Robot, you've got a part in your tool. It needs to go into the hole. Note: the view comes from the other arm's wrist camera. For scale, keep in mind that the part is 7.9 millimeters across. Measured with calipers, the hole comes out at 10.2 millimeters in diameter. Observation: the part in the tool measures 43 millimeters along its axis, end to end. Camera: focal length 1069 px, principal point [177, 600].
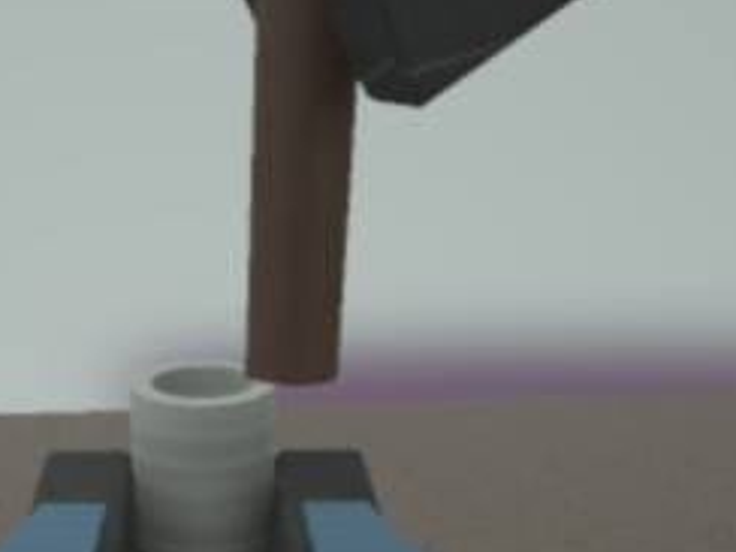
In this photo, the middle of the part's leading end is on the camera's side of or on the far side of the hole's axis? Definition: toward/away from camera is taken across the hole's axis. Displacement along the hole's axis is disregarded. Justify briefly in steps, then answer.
Tip at [291, 374], hole at [202, 381]
Gap along the axis ≈ 4.5 mm
Pushed straight in, it lands at [289, 425]
Its miss has a component of 44.0 px towards the camera
Scale that way ≈ 3.55 px/mm
Offset = 44.0 / 3.55 = 12.4 mm
Answer: Camera's side
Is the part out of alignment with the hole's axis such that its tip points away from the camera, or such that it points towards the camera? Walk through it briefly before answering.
If it were straight, the part would be seen about 73° from end-on
It's seen about 77° from end-on
Its tail end leans 77 - 73 = 4° away from the camera, so its tip points towards the camera
Answer: Towards
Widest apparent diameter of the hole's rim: 105 px
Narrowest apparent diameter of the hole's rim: 32 px
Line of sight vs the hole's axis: 72 degrees
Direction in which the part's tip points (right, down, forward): [0.00, 0.90, 0.43]
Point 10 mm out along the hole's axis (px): [202, 275]
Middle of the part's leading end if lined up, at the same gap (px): [202, 335]
